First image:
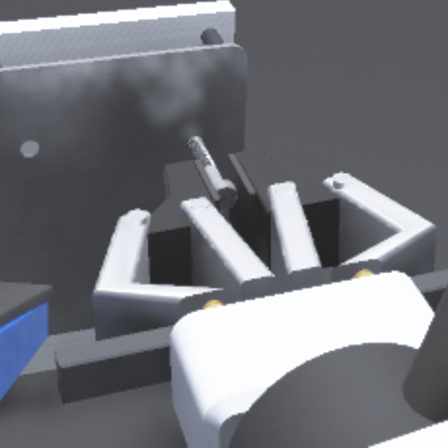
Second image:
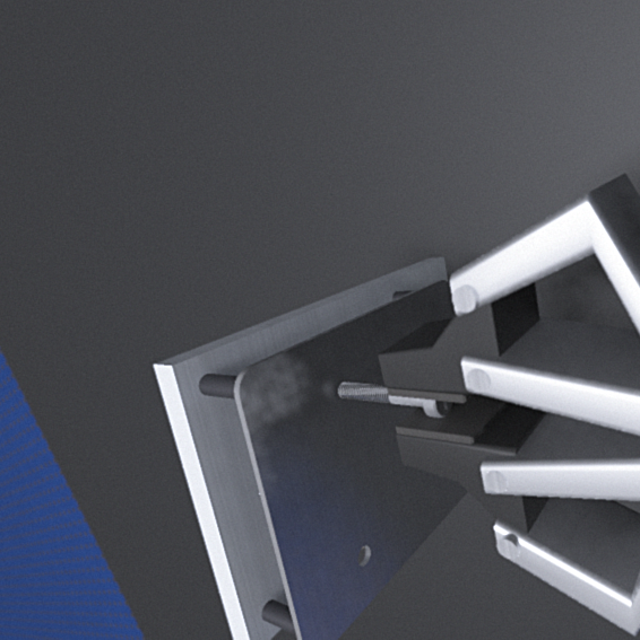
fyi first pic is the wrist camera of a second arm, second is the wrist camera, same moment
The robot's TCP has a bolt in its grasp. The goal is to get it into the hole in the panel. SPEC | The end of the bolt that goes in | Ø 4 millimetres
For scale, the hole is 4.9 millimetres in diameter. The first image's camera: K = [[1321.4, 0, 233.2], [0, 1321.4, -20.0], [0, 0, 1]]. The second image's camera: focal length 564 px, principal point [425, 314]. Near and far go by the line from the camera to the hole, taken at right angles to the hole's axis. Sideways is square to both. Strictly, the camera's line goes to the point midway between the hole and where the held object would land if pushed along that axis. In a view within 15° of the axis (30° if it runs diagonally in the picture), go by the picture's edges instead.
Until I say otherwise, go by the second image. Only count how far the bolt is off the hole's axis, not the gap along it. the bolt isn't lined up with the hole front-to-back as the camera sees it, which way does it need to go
back, away from the camera
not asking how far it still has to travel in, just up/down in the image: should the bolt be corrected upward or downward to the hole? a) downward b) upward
a
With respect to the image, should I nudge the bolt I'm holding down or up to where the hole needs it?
down
